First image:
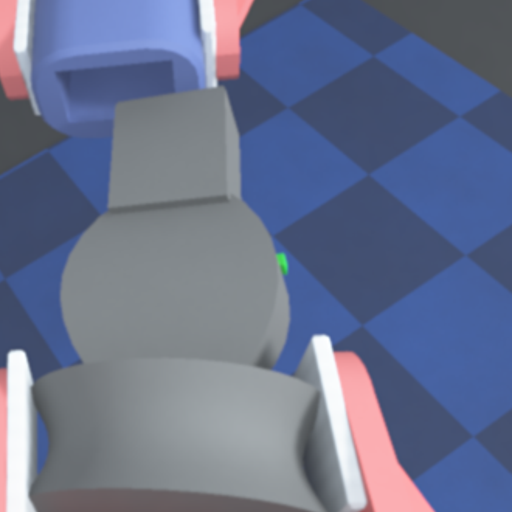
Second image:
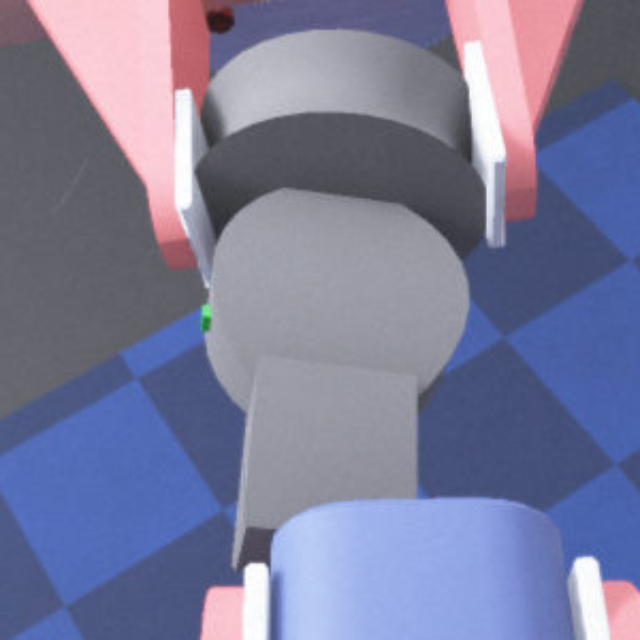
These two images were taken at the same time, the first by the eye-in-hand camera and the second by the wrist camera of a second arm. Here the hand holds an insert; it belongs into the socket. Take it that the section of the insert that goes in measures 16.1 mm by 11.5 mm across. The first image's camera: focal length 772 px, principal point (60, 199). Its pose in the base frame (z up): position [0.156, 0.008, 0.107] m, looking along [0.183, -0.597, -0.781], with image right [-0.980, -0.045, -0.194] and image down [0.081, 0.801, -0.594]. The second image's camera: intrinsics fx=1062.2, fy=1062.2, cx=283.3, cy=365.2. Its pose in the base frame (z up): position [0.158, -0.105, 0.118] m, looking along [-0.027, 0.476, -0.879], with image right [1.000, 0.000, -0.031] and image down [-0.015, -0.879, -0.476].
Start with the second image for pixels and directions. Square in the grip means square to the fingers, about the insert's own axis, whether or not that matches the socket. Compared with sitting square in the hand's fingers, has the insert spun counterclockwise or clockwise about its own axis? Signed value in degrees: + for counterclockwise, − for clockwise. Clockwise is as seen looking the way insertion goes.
+16.7
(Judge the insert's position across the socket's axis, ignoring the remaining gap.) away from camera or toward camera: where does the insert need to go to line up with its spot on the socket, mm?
toward camera, 5.3 mm
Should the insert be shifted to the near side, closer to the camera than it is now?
Yes
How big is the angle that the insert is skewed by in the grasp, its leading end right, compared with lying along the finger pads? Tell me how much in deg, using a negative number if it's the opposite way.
-6.9
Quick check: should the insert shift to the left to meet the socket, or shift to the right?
It should shift to the right.
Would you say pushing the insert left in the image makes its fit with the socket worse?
Yes
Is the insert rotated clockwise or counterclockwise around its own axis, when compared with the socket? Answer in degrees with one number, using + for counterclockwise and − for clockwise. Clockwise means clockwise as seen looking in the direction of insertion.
+10.3
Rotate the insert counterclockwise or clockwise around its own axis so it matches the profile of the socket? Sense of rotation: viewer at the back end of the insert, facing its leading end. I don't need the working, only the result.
Clockwise
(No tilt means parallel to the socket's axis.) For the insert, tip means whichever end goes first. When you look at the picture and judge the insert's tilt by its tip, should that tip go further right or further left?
The tip should go further right.
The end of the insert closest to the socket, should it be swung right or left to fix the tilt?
It should be swung right.
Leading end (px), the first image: (178, 116)
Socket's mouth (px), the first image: (117, 93)
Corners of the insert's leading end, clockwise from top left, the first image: (118, 102), (222, 85), (235, 130), (138, 144)
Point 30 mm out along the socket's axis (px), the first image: (120, 276)
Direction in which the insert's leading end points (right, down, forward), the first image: [0.09, -0.85, 0.52]
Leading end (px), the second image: (320, 558)
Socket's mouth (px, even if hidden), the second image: (412, 542)
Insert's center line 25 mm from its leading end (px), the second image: (331, 343)
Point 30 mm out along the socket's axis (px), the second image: (394, 280)
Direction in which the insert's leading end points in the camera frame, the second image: [-0.07, 0.84, -0.54]
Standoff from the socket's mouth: 0.9 mm
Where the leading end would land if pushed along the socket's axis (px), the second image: (320, 568)
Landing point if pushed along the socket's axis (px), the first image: (177, 111)
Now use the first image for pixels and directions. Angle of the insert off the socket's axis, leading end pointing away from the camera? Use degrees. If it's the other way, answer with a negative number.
-0.2
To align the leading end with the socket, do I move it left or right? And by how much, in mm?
8.8 mm left
